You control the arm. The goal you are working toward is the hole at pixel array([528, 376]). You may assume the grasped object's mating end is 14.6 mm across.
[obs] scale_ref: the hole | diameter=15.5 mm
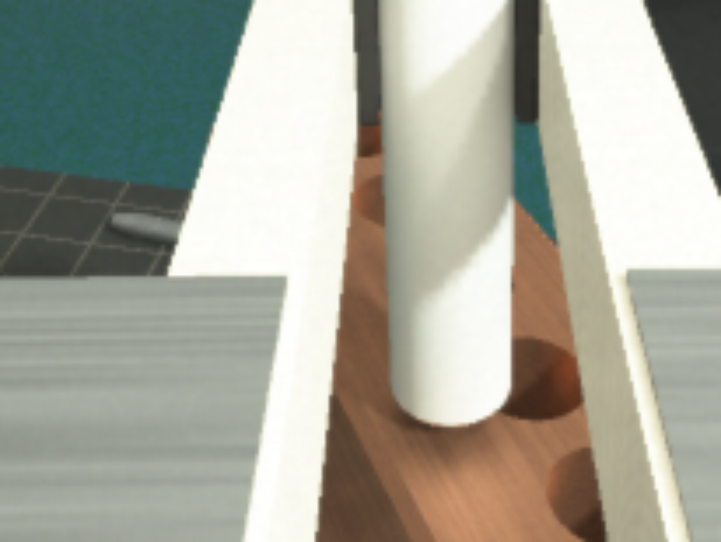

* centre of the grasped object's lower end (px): (450, 388)
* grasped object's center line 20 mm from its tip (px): (449, 252)
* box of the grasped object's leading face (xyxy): [397, 353, 504, 426]
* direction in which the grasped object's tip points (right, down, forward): [0.01, 0.92, 0.40]
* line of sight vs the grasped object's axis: 49°
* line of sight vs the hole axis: 49°
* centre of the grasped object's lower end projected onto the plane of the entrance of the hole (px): (449, 405)
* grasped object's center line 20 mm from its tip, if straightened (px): (464, 256)
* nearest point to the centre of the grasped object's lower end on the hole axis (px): (530, 360)
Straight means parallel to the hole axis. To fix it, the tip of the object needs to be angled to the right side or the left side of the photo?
It needs to be angled to the left side.
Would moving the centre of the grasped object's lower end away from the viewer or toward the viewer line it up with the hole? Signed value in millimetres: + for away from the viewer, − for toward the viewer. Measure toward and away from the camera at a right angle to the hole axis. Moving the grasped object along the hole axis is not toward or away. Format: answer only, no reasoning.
7.2
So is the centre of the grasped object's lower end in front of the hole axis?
yes
